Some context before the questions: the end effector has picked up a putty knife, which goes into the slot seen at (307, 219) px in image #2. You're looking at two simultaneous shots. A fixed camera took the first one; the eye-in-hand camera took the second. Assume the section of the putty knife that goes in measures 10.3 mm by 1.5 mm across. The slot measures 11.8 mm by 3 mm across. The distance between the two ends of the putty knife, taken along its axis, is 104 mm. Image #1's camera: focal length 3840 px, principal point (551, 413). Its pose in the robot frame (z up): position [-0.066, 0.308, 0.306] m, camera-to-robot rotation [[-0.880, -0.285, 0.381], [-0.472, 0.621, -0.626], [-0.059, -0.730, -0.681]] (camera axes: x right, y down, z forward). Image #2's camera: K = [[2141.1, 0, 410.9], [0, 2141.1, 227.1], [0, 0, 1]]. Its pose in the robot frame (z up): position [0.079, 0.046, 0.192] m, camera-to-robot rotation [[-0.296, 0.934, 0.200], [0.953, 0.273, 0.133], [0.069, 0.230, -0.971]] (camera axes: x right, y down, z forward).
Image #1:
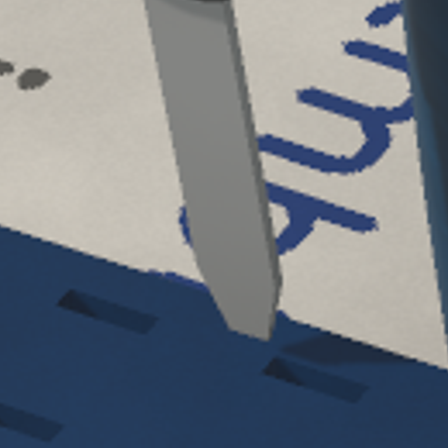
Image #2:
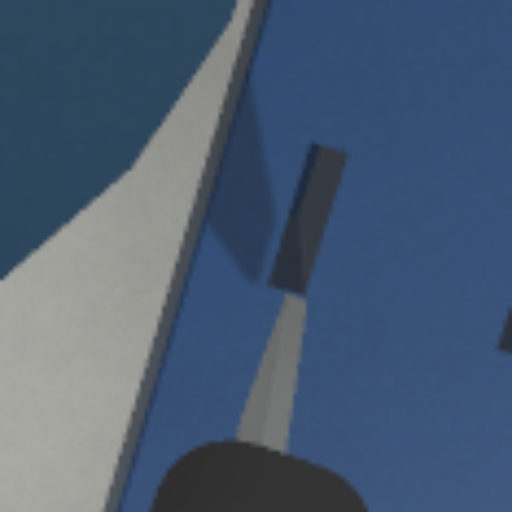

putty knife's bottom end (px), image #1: (250, 333)
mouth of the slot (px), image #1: (315, 379)
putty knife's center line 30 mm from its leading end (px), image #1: (206, 101)
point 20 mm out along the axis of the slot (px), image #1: (295, 237)
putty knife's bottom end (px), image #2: (280, 324)
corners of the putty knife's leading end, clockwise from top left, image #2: (286, 293), (295, 297), (274, 354), (265, 351)
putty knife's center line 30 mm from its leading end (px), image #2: (252, 482)
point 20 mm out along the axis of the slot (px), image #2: (314, 286)
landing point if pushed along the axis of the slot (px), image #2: (279, 310)
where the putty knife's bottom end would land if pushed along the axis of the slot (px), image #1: (254, 360)
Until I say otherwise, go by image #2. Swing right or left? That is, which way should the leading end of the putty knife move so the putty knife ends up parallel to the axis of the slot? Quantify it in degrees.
left, 4 degrees
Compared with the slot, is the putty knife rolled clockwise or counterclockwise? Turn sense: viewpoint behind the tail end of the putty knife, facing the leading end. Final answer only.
clockwise
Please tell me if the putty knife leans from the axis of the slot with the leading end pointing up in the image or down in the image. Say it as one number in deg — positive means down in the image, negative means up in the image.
-3
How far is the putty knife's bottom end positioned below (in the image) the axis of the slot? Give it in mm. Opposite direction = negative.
7
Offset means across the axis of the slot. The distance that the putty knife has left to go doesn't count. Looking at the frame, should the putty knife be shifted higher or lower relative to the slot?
Higher
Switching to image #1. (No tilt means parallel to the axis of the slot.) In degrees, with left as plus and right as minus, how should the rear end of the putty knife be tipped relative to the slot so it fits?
-2°
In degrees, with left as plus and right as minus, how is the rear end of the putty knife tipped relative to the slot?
+2°
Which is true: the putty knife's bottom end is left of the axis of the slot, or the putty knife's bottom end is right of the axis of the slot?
left
